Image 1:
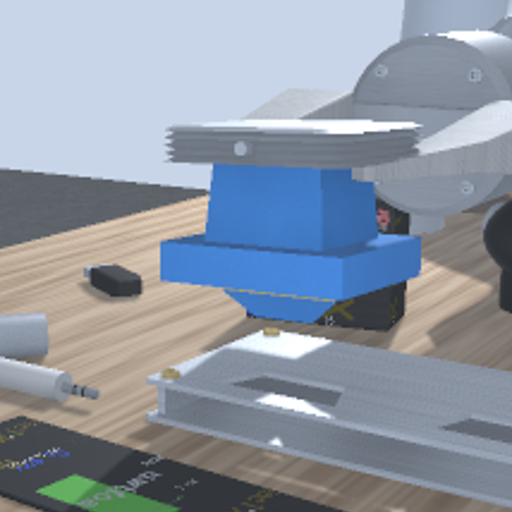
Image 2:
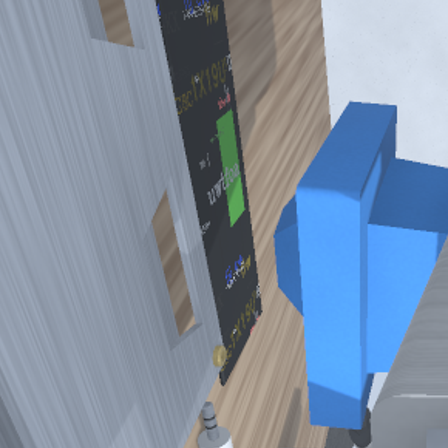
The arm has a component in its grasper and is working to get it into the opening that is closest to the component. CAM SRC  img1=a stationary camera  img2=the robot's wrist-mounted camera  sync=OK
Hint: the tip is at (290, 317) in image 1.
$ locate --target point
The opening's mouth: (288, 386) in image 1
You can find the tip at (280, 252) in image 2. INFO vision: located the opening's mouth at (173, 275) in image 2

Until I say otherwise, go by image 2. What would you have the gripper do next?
Tilt the component's back end 3° up in the image, pivoting on its tip. Move the component 0.0061 m down in the image and 0.0035 m closer to the camera. Then push it straight in.
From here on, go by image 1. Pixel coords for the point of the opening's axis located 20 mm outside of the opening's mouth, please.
(290, 321)
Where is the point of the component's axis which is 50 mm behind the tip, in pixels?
(293, 144)
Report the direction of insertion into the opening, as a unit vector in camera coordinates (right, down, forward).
[0.00, 0.97, 0.25]
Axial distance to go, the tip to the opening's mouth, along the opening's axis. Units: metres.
0.0230 m
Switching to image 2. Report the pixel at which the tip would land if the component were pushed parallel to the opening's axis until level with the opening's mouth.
(181, 249)
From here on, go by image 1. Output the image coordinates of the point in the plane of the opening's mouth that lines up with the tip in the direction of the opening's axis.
(287, 393)
